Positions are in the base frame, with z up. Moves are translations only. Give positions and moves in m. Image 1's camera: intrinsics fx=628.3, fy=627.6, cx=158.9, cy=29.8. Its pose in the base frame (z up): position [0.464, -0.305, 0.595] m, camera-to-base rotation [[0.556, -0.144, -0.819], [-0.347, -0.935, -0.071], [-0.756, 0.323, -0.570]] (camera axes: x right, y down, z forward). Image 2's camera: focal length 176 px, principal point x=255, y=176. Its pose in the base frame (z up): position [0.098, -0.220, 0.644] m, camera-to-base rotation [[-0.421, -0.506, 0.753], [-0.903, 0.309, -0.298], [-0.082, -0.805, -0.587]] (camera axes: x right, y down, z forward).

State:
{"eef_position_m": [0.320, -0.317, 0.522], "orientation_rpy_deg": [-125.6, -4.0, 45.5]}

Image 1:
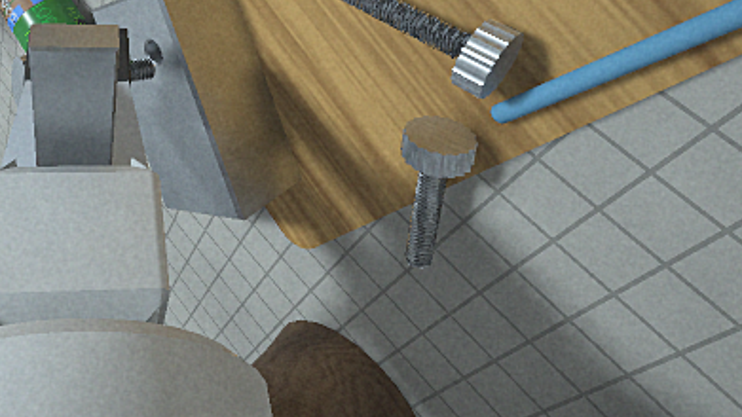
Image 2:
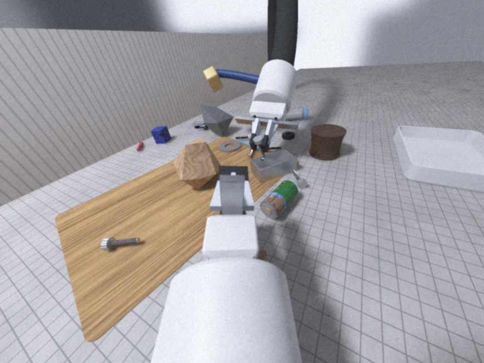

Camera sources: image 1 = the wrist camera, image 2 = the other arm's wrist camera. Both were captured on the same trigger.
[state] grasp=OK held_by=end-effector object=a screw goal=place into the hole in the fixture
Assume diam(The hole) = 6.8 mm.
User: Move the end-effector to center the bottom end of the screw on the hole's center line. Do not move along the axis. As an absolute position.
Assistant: [0.318, -0.314, 0.522]
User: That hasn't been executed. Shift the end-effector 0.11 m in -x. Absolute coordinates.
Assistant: [0.210, -0.317, 0.522]
